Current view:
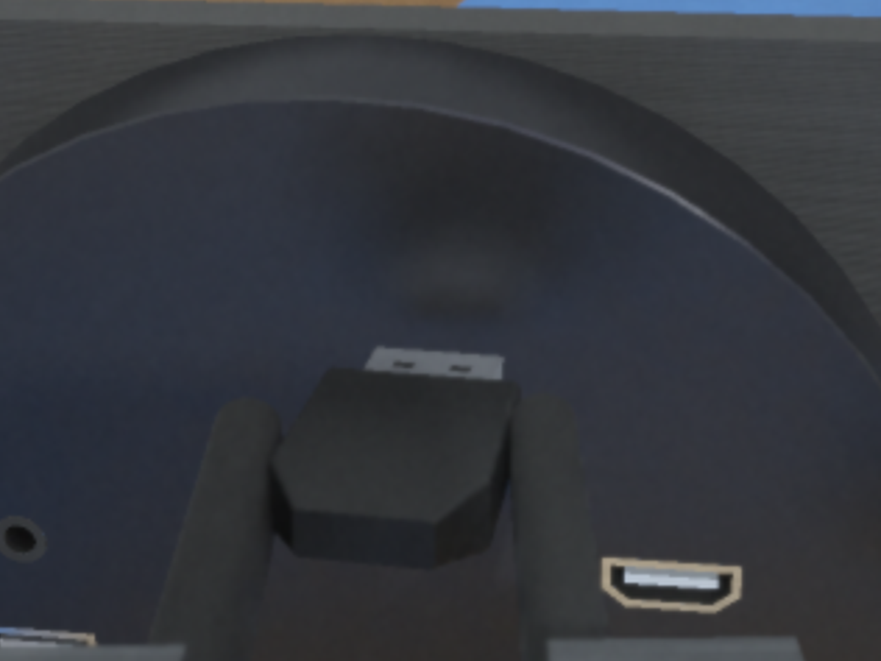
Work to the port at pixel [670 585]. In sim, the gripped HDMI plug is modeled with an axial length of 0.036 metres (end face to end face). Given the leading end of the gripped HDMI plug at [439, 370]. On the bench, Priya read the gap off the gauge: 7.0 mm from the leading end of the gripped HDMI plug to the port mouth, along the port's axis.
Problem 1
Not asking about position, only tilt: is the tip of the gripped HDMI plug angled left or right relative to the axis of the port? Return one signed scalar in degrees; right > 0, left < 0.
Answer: 3
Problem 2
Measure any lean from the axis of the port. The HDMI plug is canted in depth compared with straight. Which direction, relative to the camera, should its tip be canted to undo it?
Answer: Toward the camera
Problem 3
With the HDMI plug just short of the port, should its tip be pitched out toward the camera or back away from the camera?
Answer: Out toward the camera
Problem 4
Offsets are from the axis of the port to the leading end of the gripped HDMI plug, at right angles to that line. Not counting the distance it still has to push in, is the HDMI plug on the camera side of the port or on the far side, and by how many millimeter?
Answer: On the camera side, 30.3 mm.
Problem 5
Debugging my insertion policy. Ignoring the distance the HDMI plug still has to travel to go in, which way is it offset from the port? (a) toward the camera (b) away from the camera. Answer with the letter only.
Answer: a
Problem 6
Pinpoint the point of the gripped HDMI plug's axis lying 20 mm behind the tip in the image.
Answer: [401, 454]
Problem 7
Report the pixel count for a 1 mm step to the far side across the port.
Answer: 6.8
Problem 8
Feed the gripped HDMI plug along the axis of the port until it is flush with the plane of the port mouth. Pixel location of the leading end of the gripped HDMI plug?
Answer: [447, 337]
